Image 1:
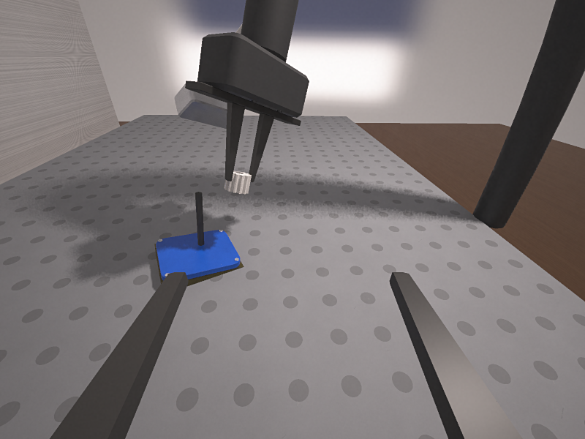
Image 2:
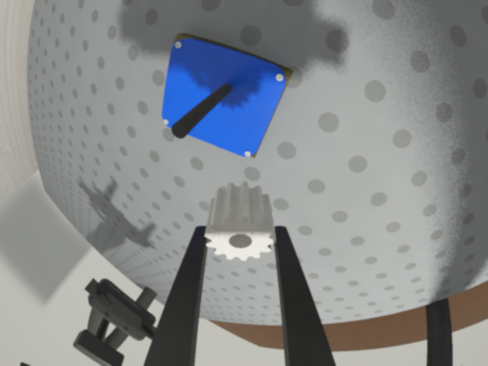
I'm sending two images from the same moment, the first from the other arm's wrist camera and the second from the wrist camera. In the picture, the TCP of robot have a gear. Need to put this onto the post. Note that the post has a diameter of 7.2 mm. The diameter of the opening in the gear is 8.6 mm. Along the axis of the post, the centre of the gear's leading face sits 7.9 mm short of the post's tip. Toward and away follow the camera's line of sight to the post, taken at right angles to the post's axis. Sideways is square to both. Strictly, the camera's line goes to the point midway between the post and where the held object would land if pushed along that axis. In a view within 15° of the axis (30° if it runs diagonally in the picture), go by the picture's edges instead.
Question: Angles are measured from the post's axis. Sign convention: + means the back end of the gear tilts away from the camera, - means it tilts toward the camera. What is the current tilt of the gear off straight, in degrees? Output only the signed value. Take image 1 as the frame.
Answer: +11

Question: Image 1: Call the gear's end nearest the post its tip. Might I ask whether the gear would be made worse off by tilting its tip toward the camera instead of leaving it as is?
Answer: Yes

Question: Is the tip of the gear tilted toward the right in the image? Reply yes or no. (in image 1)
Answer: no

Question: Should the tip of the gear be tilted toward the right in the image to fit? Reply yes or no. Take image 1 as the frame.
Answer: yes
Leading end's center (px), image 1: [236, 190]
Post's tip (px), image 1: [198, 193]
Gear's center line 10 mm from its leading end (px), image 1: [237, 181]
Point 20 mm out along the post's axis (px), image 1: [197, 175]
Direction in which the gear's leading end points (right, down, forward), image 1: [-0.23, 0.93, 0.28]
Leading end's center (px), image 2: [240, 205]
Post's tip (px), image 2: [178, 130]
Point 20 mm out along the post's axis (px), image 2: [152, 157]
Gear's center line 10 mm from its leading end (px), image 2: [240, 223]
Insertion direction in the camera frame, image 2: [0.23, -0.63, 0.74]
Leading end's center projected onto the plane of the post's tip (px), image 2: [245, 193]
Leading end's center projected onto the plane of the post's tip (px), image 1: [236, 197]
